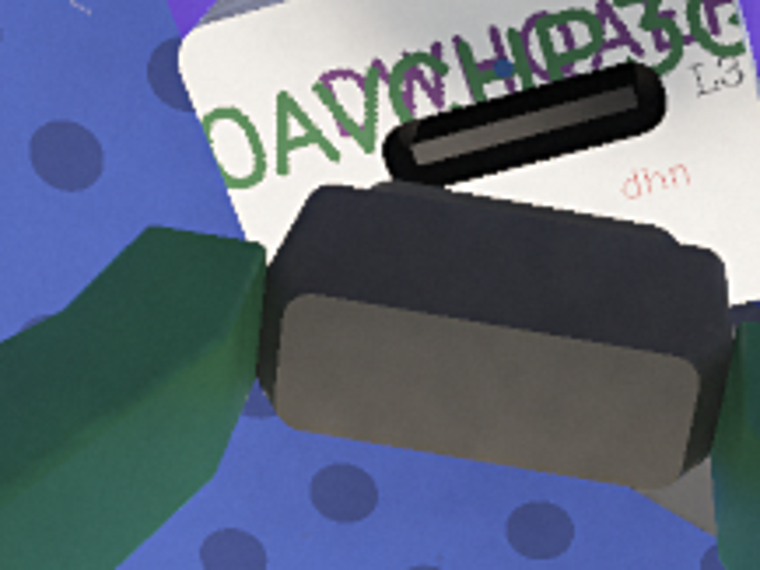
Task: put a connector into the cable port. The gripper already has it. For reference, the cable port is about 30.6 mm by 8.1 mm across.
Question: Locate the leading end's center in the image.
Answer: [518, 240]
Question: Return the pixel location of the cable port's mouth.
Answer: [523, 128]
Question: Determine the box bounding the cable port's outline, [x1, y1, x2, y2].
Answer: [382, 61, 667, 193]
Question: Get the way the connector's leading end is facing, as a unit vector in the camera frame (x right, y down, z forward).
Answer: [0.06, -0.41, 0.91]
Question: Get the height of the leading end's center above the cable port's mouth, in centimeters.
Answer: 2.51 cm
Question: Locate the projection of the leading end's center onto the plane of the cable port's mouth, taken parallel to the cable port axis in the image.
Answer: [533, 149]
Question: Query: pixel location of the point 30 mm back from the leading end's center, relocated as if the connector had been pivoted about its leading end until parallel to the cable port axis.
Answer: [494, 389]
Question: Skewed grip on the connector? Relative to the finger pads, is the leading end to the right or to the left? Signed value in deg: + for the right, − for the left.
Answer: 1
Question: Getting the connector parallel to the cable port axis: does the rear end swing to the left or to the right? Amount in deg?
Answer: right, 1°
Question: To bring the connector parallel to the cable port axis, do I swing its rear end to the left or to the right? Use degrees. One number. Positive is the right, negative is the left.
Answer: 1
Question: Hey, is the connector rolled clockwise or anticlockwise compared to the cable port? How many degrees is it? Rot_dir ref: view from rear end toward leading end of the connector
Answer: clockwise, 26°
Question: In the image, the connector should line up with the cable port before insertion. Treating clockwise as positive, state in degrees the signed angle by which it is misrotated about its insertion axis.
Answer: +26°
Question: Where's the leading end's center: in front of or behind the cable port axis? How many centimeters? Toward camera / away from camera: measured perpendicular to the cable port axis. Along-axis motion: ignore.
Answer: behind, 0.20 cm
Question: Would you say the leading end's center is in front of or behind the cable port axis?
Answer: behind
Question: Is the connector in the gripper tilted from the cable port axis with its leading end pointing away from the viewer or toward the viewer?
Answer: away
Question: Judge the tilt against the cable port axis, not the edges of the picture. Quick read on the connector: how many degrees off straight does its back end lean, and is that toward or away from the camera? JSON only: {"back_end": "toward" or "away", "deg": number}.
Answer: {"back_end": "toward", "deg": 2}
